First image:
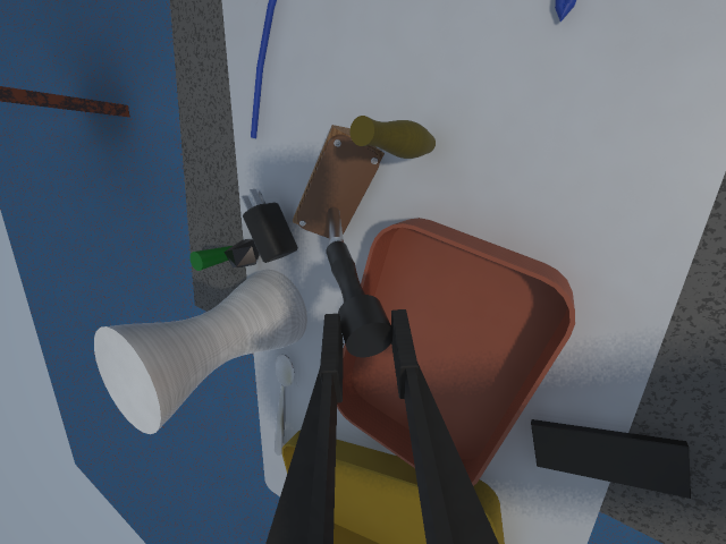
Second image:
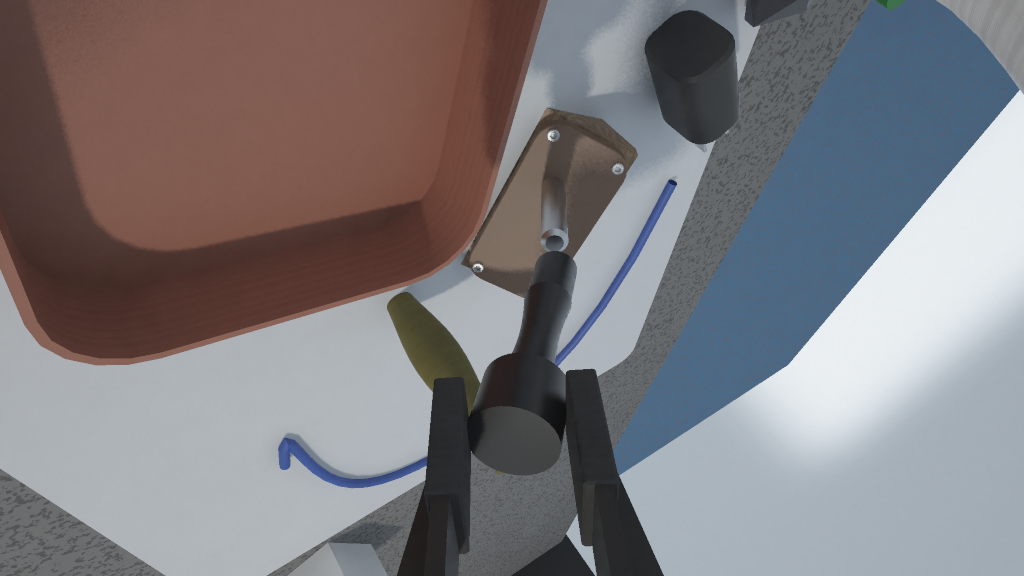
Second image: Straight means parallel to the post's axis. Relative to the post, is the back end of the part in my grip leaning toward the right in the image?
No
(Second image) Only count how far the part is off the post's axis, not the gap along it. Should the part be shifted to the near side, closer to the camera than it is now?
Yes
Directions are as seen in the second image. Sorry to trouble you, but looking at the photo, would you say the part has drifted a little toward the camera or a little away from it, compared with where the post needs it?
away
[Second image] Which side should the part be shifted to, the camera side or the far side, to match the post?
The camera side, 2.9 mm.
